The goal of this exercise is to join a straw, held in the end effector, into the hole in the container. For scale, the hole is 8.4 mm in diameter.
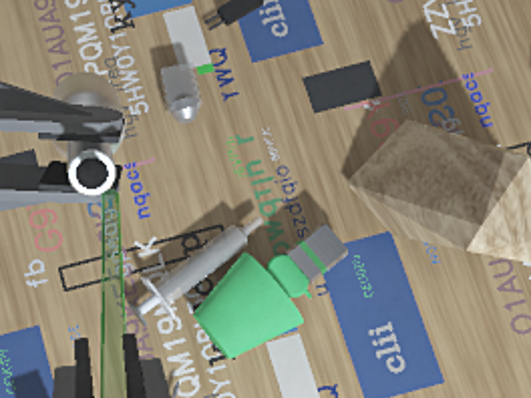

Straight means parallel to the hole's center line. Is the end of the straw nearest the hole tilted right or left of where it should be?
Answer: right
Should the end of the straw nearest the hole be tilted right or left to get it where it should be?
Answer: left
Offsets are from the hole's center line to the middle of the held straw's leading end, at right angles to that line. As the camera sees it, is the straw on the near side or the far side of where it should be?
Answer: the far side
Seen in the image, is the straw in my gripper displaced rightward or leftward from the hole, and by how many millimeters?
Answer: Rightward, 3.7 mm
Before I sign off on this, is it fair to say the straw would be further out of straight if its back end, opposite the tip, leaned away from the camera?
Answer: Yes
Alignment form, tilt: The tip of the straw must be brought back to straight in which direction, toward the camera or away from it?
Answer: The tip must be brought back 4° away from the camera.
